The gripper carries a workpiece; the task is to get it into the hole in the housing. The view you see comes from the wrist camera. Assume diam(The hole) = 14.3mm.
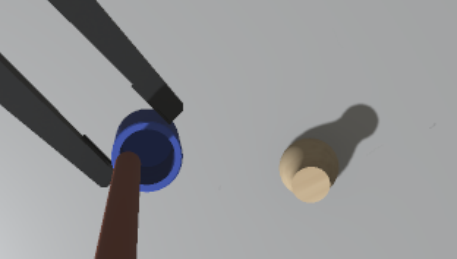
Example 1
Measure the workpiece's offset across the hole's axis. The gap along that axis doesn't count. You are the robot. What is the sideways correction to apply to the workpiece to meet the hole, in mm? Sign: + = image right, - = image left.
+5 mm
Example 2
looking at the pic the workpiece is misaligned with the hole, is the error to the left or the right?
to the left
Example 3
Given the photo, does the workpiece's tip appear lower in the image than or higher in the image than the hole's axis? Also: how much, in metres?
Lower, 0.002 m
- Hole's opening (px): [147, 157]
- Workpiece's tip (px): [127, 164]
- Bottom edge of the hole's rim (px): [146, 184]
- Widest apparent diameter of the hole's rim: 56 px
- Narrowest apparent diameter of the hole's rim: 55 px
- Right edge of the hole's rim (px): [175, 157]
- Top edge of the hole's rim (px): [147, 129]
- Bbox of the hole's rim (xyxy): [119, 129, 175, 184]
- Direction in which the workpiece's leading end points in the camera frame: [0.05, -0.24, 0.97]
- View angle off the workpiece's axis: 9°
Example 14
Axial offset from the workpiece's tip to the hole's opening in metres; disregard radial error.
Unclear from nearly end-on: roughly 0.000 to 0.012 m. A look from the side would help.
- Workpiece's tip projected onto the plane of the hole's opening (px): [128, 163]
